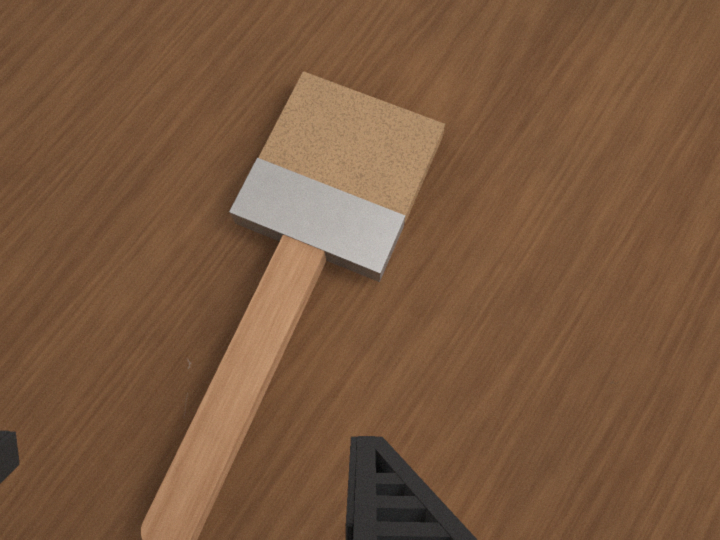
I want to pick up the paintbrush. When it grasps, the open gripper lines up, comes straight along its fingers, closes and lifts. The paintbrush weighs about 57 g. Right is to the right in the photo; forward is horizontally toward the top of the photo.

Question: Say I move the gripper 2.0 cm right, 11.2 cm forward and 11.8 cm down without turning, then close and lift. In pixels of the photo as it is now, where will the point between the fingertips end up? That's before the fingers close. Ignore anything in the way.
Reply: (336, 162)

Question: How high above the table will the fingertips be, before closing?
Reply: 2.2 cm

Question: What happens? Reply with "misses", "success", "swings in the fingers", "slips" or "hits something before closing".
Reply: misses

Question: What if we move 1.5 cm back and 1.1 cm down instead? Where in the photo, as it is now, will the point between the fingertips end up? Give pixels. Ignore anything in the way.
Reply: (193, 535)

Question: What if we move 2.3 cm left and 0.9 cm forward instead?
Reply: (55, 397)

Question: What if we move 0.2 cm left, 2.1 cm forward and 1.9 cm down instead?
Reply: (208, 347)

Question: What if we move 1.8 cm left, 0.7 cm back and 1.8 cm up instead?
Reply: (17, 497)

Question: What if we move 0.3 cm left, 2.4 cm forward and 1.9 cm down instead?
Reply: (202, 334)

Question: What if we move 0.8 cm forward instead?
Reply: (187, 404)
